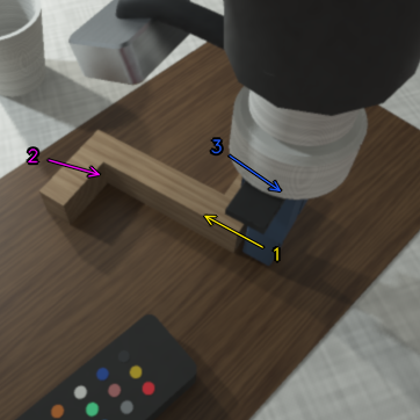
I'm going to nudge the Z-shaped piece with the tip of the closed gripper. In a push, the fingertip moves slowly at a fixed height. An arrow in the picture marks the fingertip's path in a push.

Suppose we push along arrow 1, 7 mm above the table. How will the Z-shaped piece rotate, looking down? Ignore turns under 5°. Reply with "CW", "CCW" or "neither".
neither
